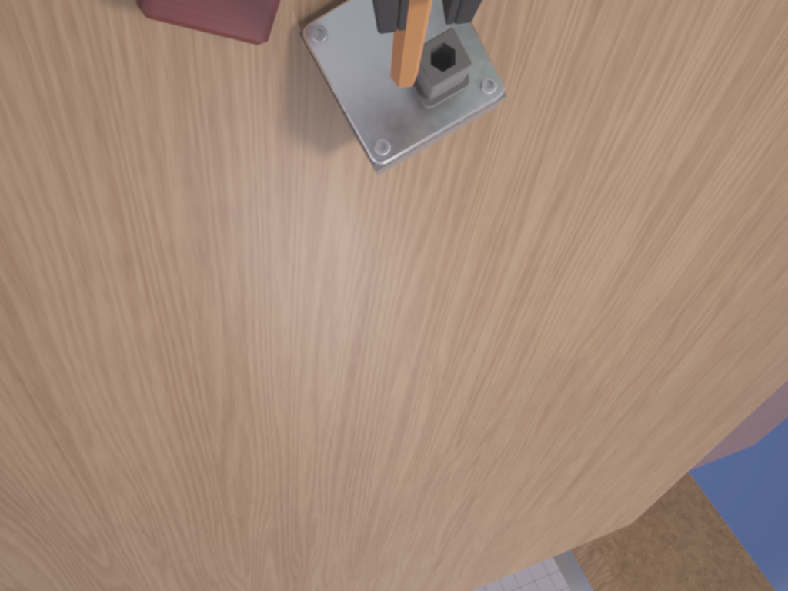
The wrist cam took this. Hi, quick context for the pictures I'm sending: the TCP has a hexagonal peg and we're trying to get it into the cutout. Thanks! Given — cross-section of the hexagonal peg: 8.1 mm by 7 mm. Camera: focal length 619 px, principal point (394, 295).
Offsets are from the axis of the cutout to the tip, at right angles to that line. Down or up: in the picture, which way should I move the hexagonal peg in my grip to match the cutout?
up

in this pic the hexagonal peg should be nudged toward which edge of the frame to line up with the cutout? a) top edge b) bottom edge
a

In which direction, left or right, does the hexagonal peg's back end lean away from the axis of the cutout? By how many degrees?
Right, 1 degree

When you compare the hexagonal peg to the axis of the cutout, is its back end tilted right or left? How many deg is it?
Right, 1 degree

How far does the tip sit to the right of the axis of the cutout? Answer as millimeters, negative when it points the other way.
-12.7

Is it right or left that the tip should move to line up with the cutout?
Right

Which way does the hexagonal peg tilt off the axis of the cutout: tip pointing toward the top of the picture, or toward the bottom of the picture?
Down

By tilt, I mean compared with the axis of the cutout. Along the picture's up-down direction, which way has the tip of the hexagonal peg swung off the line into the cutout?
Downward

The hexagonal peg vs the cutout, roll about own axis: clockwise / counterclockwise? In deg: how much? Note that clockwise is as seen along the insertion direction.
Clockwise, 22 degrees

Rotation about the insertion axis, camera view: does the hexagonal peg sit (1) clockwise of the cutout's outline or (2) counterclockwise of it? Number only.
1
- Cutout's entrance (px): (443, 57)
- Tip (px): (403, 75)
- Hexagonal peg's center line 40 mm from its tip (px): (412, 14)
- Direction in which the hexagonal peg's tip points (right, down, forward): [-0.03, -0.01, 1.00]
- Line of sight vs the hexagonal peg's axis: 19 degrees

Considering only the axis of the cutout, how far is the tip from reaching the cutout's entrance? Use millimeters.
Hard to tell when looking along the axis: probably 10 to 32 mm. A look from the side would settle it.
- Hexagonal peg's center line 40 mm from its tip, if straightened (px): (407, 34)
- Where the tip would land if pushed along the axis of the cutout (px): (402, 86)
